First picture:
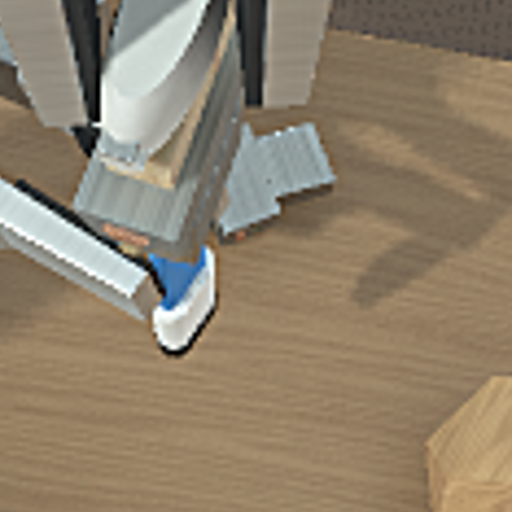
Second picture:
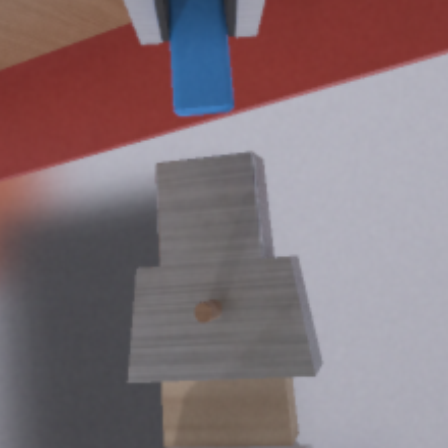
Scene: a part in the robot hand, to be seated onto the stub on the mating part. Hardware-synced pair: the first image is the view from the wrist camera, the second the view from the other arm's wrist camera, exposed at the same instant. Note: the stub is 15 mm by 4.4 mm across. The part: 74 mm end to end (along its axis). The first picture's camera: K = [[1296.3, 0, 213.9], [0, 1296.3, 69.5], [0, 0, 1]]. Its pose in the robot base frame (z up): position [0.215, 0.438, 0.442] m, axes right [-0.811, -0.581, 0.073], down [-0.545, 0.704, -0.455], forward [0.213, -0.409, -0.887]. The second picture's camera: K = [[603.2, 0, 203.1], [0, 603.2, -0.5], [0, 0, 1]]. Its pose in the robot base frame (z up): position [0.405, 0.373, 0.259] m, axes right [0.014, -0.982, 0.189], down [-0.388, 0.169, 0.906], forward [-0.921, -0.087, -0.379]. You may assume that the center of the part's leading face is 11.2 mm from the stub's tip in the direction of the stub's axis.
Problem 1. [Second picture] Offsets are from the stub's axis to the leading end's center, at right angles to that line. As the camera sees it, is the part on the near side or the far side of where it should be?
the far side

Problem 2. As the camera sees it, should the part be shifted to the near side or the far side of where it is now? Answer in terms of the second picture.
the near side

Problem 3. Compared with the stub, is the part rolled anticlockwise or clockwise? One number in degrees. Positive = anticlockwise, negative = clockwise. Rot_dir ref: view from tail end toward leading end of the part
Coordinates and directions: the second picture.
+15

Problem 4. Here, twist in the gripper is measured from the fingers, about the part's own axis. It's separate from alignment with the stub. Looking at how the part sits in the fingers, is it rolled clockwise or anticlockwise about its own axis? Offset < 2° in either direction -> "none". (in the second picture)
Clockwise
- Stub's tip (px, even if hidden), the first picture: x=173, y=202
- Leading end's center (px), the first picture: x=182, y=187
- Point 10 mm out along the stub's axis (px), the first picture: x=171, y=185
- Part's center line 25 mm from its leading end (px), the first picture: x=178, y=138
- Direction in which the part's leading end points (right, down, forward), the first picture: [0.00, 0.38, 0.93]
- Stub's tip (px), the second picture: x=204, y=113
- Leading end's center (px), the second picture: x=210, y=160
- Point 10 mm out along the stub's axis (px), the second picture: x=207, y=154
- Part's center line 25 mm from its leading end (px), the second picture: x=219, y=274
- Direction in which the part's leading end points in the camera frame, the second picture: [-0.07, -0.92, 0.40]
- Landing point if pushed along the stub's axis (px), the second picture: x=206, y=115
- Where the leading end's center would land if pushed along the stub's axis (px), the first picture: x=184, y=206

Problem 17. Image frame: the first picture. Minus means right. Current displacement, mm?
-2 mm

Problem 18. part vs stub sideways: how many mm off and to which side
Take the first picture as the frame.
2 mm, right
